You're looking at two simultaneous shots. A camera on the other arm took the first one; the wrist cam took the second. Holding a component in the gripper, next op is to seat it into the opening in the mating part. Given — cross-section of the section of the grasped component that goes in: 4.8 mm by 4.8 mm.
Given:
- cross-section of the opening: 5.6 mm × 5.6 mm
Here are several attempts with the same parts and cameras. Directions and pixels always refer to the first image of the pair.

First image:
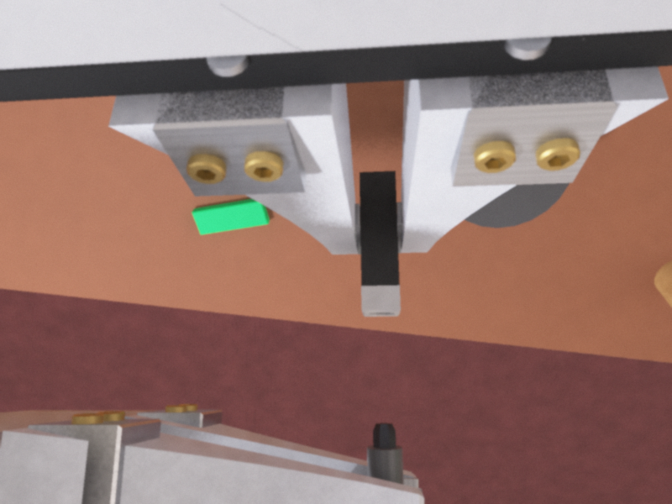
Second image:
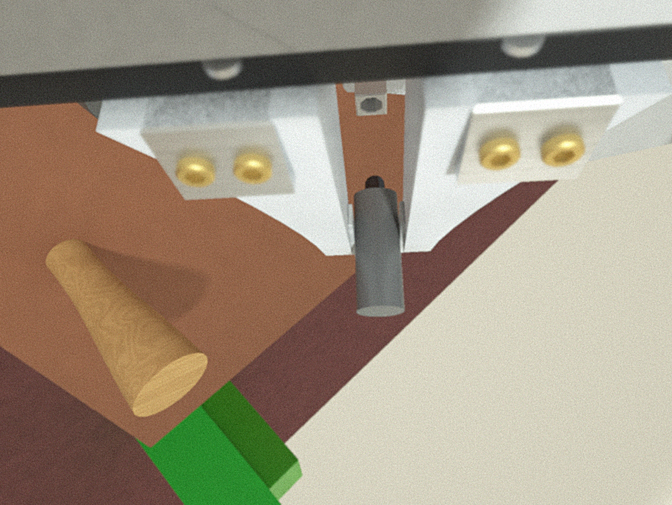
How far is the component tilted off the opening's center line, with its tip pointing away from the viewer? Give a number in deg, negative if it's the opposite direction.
0

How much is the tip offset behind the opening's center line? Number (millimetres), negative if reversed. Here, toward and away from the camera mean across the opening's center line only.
0.0

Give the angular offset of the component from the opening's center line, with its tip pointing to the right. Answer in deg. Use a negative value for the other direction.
0

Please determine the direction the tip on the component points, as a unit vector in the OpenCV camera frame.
[0.00, -0.97, 0.25]

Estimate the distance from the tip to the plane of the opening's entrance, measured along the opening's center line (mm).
23.7 mm

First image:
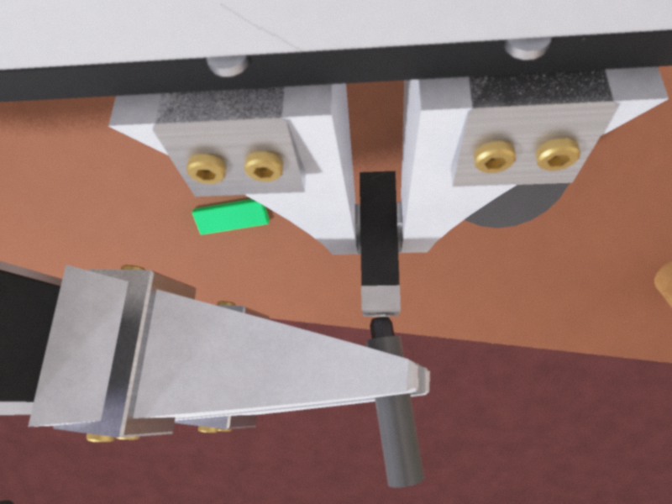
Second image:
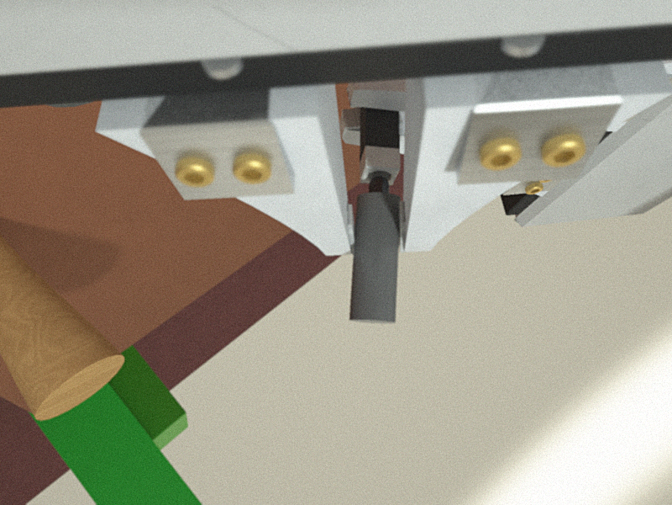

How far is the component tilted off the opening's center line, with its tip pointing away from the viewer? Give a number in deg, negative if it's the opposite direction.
-2

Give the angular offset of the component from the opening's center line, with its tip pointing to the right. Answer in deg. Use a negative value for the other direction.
-8

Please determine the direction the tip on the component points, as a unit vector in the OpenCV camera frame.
[-0.14, -0.96, 0.23]

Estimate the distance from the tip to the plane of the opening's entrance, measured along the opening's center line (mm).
0.8 mm

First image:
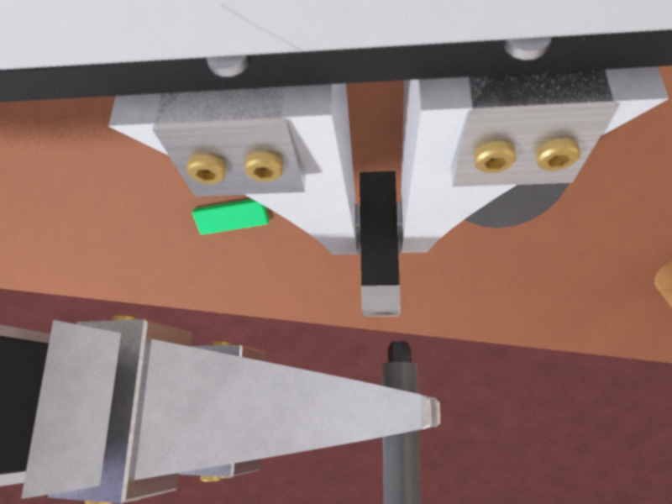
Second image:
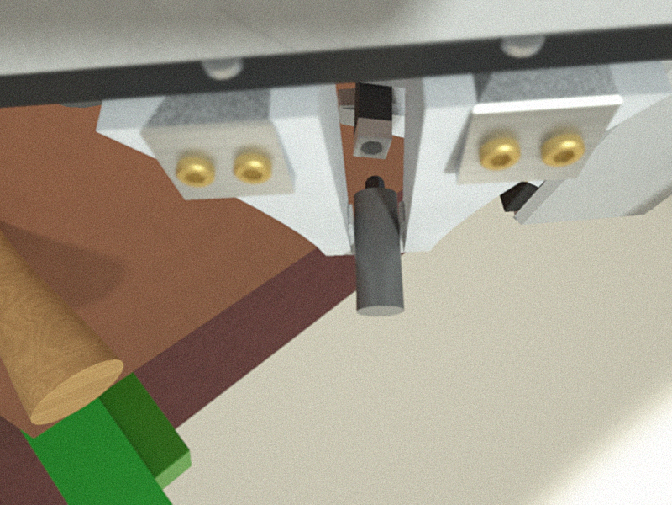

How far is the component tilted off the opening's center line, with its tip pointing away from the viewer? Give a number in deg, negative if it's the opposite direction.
+3

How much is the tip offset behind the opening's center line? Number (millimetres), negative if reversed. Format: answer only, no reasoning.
-1.3

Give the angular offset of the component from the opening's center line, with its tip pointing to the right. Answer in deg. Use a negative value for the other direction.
+1

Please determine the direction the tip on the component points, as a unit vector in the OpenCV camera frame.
[0.02, -0.96, 0.30]

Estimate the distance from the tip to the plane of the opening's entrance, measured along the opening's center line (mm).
6.4 mm

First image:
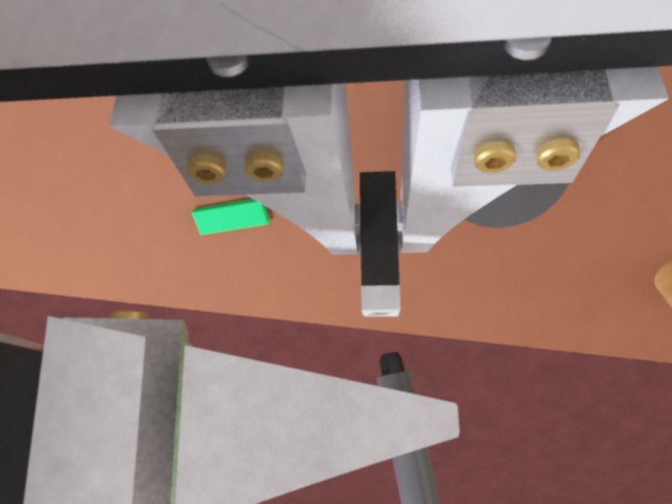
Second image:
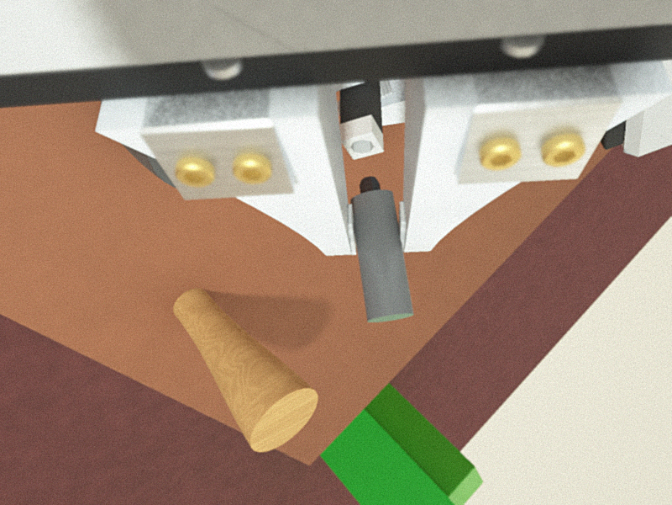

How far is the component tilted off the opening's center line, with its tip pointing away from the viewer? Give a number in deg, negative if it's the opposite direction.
+3

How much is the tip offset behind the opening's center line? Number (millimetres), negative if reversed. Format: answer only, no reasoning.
-0.8

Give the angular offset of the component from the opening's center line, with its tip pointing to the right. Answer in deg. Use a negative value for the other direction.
-10

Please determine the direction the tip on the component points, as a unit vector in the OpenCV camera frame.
[-0.18, -0.93, 0.31]

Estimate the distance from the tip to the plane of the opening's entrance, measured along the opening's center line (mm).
8.9 mm
